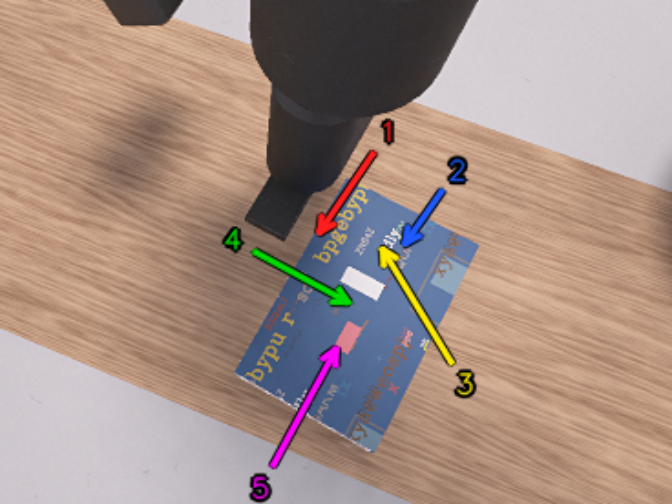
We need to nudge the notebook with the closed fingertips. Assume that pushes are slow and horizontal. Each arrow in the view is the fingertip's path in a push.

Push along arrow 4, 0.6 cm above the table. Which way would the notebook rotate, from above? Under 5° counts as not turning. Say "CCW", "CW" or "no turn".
no turn
